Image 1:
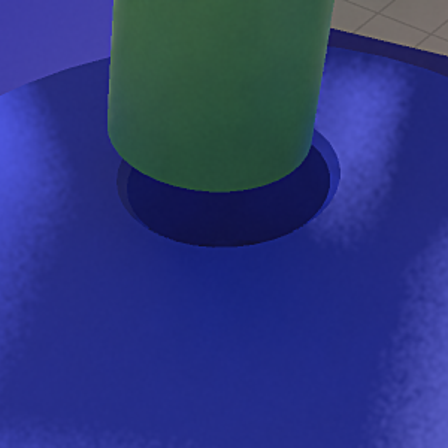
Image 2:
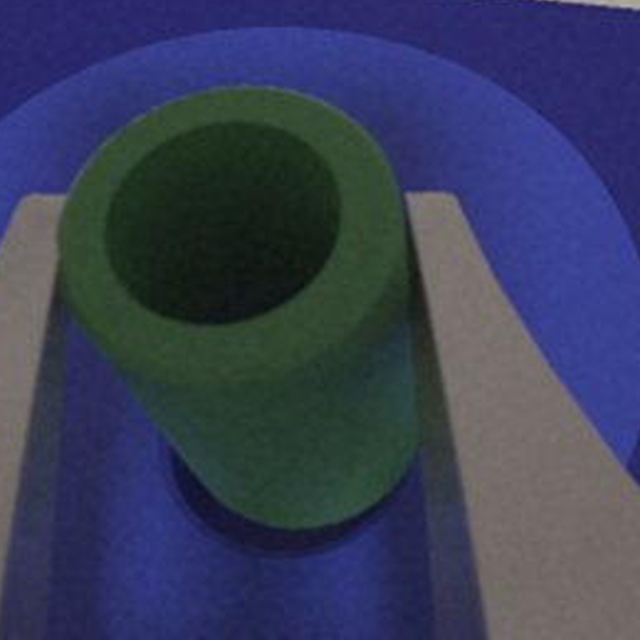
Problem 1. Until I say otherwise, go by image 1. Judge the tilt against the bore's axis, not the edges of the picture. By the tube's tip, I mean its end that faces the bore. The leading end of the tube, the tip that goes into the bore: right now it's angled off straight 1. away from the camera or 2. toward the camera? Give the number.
2

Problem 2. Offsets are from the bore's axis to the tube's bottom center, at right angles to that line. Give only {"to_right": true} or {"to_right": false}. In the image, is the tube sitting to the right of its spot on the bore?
{"to_right": false}

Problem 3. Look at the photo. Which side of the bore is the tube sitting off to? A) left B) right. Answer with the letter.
A

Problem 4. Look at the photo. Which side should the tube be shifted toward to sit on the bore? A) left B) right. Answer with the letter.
B

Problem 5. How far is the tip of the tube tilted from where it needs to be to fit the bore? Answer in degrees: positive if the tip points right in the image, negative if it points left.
-7°

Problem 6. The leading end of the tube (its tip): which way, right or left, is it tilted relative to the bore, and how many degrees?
Left, 7°

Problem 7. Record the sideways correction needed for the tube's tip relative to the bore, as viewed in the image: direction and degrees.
Right, 7°
